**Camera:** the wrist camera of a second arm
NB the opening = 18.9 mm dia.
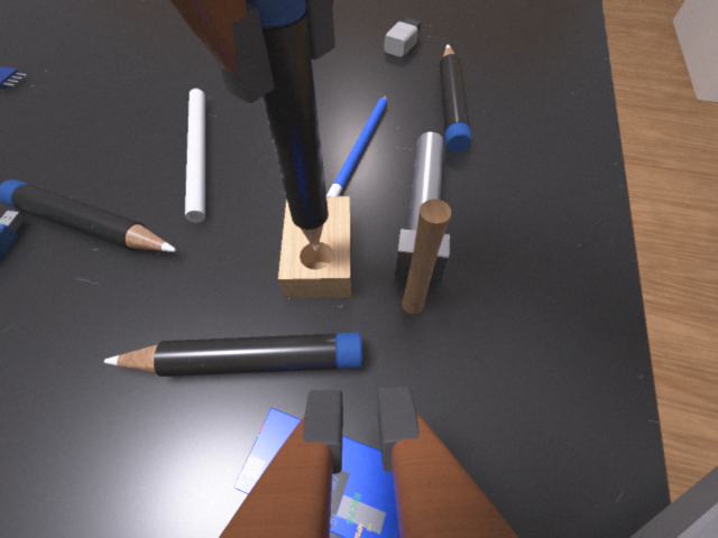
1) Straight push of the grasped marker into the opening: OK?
Yes. It's lined up and straight, so slide it straight in.
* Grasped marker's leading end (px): (315, 249)
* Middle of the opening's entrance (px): (316, 255)
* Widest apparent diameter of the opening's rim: 34 px
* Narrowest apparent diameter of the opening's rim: 28 px
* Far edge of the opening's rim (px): (314, 241)
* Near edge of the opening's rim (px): (319, 269)
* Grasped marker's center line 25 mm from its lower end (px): (310, 220)
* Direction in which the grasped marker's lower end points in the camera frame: [0.01, 0.53, 0.85]
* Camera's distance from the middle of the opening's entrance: 21.8 cm
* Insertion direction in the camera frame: [0.01, 0.53, 0.85]
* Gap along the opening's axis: 6 mm
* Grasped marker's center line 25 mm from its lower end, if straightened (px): (310, 220)
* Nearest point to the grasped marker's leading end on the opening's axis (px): (315, 249)
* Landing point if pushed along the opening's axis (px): (317, 255)
